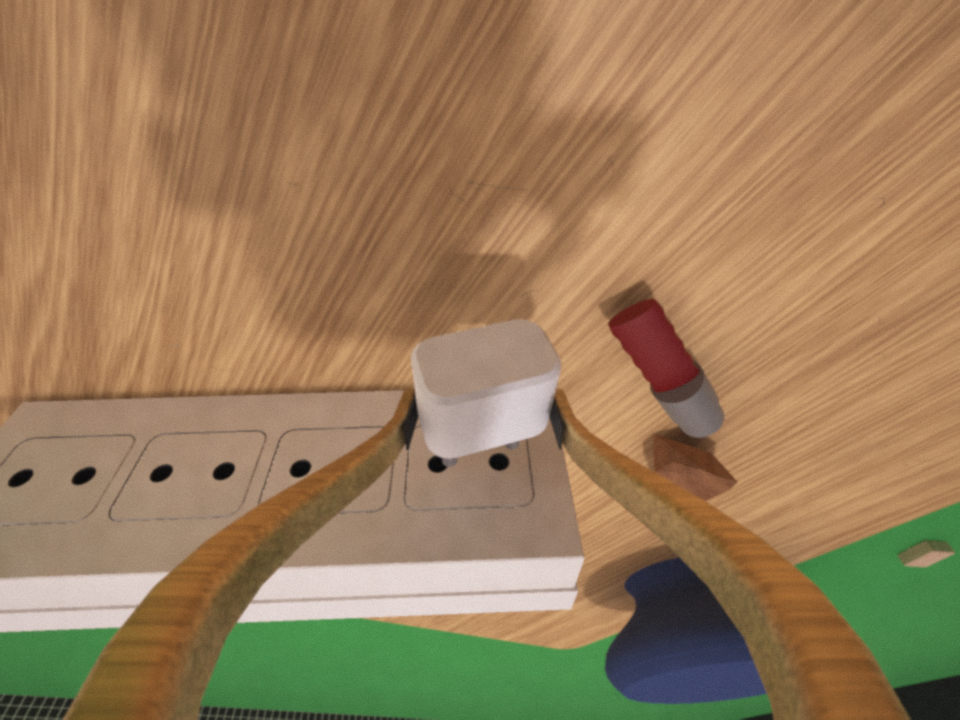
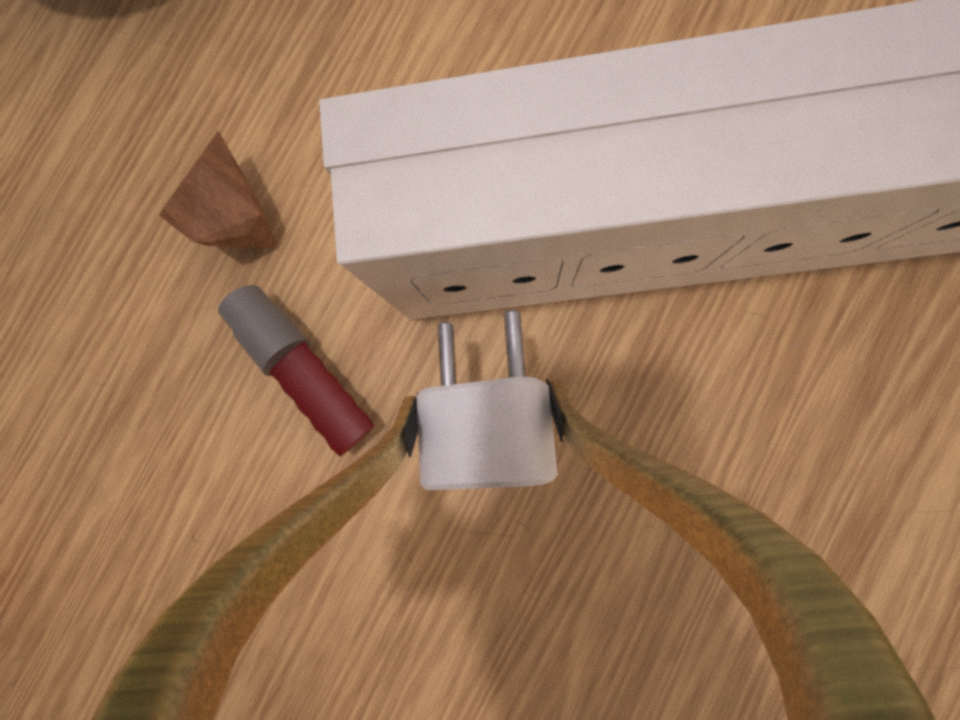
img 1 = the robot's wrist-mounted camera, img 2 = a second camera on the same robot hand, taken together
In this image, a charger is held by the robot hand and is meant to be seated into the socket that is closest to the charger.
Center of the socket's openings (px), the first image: (468, 462)
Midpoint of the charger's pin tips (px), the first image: (481, 452)
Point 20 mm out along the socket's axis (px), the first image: (466, 422)
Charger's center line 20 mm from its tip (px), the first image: (483, 413)
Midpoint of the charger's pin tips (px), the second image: (477, 318)
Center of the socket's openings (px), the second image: (489, 284)
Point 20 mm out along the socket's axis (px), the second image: (497, 356)
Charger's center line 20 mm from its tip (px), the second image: (482, 393)
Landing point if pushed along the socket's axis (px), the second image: (474, 283)
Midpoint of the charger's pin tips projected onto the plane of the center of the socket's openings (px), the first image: (481, 470)
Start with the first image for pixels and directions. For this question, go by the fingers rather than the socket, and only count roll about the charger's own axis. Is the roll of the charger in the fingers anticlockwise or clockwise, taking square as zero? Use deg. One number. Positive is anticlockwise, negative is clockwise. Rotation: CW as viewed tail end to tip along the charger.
18
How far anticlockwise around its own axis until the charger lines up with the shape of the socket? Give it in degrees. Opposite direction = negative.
-16
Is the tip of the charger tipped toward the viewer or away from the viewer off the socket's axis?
Away
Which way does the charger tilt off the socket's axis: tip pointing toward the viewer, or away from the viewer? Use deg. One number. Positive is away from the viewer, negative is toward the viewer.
5
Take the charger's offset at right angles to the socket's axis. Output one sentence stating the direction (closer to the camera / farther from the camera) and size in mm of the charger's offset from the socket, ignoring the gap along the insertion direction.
The charger is 2.7 mm closer to the camera.
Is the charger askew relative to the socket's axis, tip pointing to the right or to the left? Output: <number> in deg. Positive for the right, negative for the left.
-2
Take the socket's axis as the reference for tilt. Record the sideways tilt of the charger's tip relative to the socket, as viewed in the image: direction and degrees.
Left, 2°
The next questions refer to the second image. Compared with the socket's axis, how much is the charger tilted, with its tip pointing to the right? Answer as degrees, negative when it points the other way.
2
